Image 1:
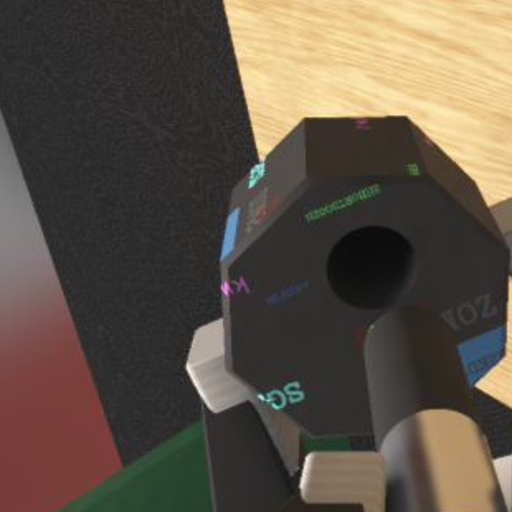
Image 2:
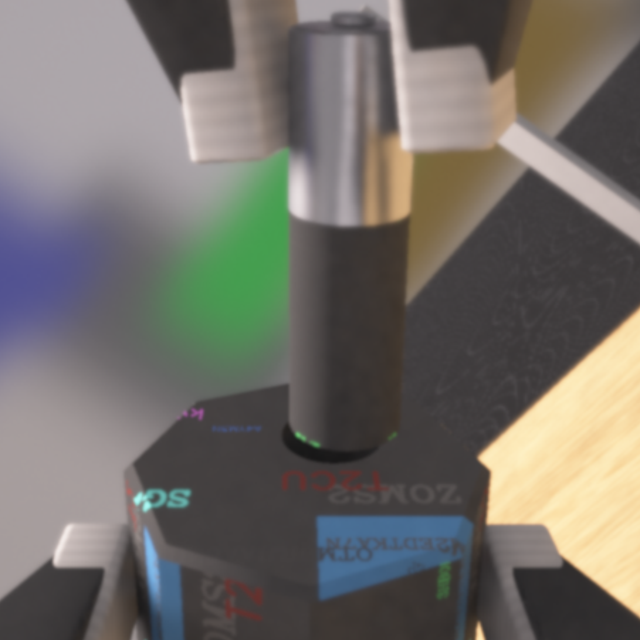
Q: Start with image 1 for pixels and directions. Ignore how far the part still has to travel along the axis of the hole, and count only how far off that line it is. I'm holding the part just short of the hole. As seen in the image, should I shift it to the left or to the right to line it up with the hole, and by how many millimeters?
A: To the left, 3 mm
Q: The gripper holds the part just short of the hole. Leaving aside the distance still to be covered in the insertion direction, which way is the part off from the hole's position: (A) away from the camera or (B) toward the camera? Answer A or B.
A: A
